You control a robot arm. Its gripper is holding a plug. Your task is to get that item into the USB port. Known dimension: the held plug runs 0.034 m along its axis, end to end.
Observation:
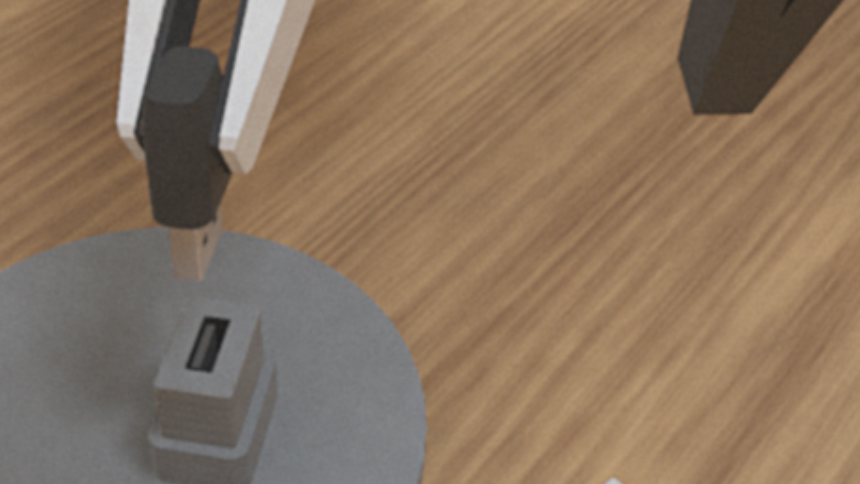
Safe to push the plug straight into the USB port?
Yes. It's lined up and straight, so push it straight in.

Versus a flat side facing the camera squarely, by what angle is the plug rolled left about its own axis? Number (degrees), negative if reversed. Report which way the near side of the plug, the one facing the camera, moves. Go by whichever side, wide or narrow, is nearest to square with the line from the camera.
20
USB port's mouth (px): (208, 343)
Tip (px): (198, 254)
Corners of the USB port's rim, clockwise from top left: (204, 315), (231, 319), (212, 373), (183, 369)
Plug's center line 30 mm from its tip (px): (184, 99)
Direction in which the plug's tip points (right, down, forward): [0.03, 0.79, 0.61]
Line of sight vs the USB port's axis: 43 degrees
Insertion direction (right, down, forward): [0.04, 0.79, 0.62]
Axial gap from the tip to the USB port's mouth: 20.2 mm
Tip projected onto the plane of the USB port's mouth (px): (208, 343)
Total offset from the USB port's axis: 0.0 mm
